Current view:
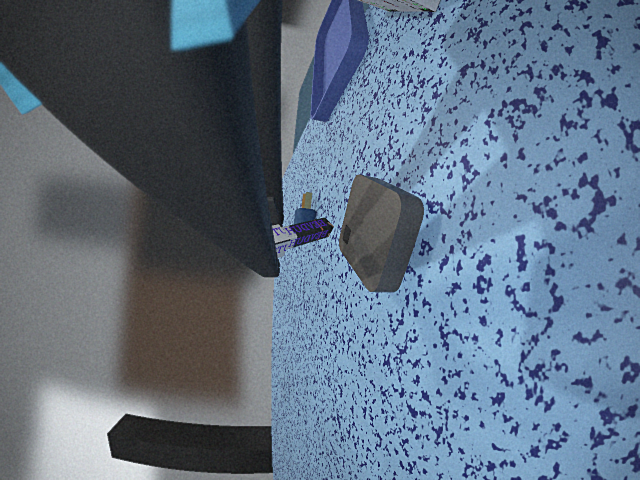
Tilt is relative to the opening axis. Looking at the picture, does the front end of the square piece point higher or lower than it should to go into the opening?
higher

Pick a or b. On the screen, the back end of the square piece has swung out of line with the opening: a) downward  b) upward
a

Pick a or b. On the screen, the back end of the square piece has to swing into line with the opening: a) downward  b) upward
b

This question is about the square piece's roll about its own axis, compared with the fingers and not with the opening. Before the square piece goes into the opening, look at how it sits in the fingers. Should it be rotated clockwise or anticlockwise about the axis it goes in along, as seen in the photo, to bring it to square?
It should be rotated clockwise.

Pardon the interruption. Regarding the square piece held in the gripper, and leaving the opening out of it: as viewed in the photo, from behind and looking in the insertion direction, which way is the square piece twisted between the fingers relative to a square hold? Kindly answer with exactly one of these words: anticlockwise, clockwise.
anticlockwise

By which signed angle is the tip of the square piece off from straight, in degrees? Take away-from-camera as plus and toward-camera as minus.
+29°

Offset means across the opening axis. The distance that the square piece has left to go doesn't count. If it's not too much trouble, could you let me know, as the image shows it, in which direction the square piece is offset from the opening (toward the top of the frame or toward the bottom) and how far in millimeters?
Toward the top of the frame, 2.9 mm

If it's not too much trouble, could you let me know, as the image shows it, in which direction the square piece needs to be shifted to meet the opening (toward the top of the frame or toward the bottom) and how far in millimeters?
Toward the bottom of the frame, 2.9 mm
